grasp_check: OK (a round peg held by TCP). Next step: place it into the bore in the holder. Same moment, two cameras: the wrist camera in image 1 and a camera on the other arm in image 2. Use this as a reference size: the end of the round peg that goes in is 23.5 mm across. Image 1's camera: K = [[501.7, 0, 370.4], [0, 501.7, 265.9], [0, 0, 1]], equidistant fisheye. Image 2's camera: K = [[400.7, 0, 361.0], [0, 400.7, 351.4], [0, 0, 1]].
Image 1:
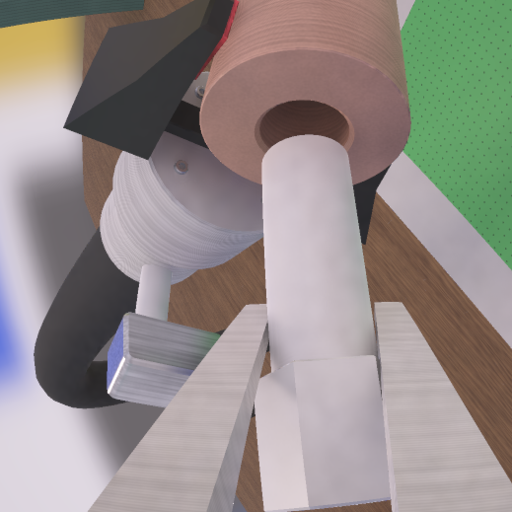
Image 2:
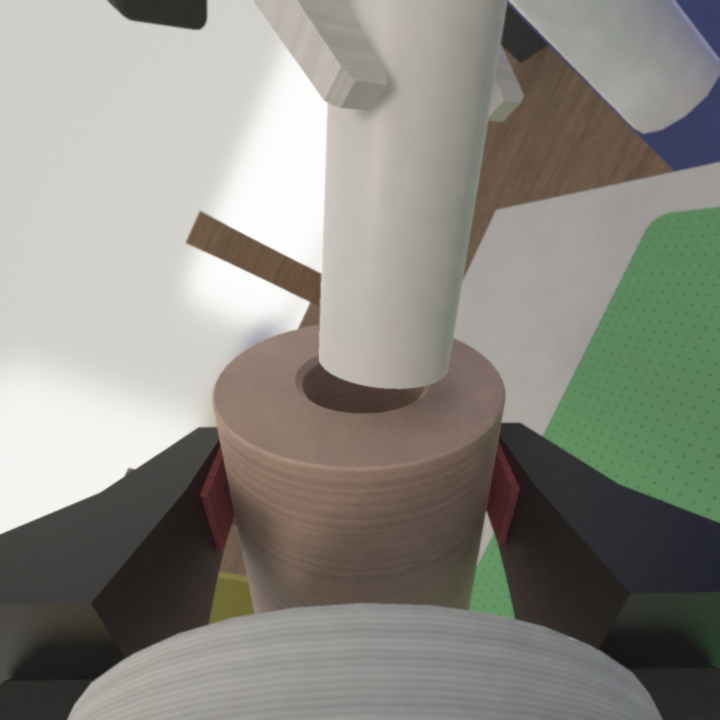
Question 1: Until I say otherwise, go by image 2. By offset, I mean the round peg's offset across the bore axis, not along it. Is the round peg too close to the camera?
Yes.
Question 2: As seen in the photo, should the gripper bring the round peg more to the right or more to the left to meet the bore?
It should bring it more to the left.
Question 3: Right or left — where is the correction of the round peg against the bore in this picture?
Left
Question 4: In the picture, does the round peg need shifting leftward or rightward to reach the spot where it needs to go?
It needs shifting leftward.
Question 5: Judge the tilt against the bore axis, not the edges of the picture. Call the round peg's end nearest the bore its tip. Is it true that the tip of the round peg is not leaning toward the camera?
No
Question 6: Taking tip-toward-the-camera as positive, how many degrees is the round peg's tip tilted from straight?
4 degrees
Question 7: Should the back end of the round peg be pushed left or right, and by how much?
Left, 4°
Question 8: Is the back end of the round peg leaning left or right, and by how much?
Right, 4°
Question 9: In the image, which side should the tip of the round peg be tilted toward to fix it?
Right
